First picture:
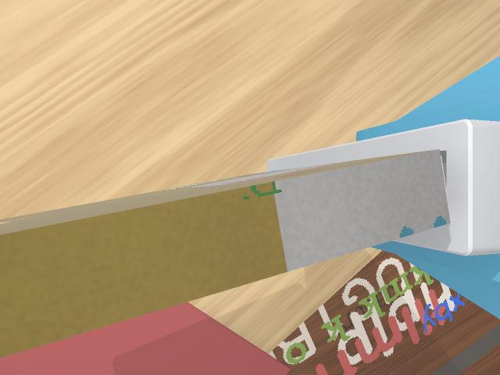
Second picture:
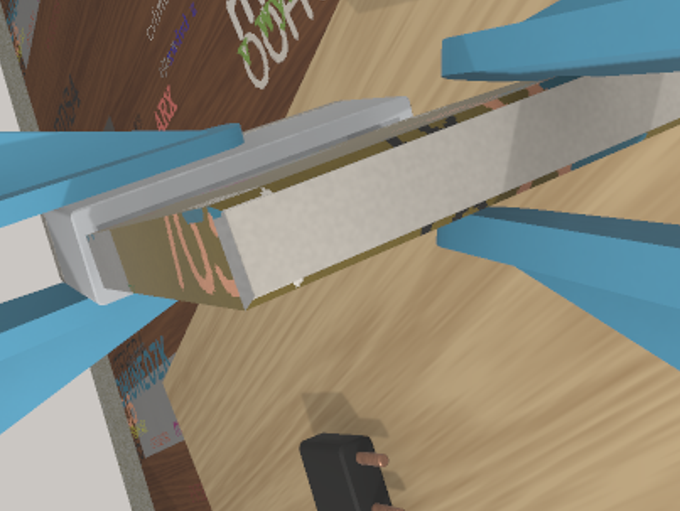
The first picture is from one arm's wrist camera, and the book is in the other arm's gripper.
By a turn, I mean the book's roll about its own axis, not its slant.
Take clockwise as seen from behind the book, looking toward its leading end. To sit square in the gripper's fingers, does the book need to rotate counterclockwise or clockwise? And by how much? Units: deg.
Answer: 19° clockwise

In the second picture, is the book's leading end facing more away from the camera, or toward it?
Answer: away

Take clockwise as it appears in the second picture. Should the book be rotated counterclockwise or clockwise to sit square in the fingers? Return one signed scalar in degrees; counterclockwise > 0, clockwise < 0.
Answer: -19

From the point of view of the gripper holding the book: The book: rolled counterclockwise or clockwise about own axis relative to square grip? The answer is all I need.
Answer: counterclockwise

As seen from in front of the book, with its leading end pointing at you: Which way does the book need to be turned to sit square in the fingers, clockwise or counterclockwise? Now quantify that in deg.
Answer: 19° counterclockwise
